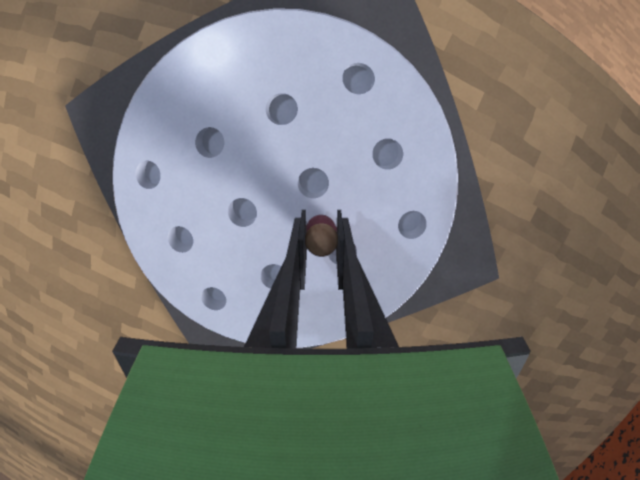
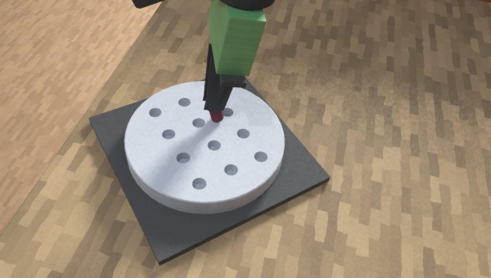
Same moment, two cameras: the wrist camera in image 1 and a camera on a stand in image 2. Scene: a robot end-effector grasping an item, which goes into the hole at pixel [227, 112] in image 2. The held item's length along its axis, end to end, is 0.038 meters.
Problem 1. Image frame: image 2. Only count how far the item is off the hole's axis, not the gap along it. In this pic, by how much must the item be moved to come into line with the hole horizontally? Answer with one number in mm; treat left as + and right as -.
-10 mm
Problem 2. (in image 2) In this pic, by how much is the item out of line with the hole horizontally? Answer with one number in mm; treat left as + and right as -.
+10 mm
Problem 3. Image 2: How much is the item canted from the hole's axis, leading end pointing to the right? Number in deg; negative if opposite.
12
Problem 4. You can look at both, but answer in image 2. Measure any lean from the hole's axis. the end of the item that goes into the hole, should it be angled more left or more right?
left
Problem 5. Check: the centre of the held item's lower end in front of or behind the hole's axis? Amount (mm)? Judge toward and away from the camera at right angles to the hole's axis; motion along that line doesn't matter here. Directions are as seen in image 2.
In front, 12 mm
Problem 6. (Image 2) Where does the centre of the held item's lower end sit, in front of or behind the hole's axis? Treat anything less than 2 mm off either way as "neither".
In front
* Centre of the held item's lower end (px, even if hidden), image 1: (321, 229)
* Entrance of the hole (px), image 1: (342, 251)
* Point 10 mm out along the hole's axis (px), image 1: (343, 260)
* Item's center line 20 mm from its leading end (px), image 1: (321, 235)
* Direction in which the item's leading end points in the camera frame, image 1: [-0.01, -0.14, 0.99]
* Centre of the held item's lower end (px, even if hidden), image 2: (217, 117)
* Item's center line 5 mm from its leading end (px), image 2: (216, 114)
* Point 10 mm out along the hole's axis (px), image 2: (227, 105)
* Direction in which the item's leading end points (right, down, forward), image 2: [0.14, 0.62, 0.78]
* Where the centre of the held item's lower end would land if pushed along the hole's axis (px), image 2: (217, 119)
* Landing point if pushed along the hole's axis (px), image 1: (321, 227)
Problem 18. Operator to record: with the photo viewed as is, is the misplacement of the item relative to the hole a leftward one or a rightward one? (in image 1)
Leftward
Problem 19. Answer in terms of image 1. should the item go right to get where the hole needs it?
yes
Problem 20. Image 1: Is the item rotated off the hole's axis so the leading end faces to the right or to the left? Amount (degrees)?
Left, 1 degree
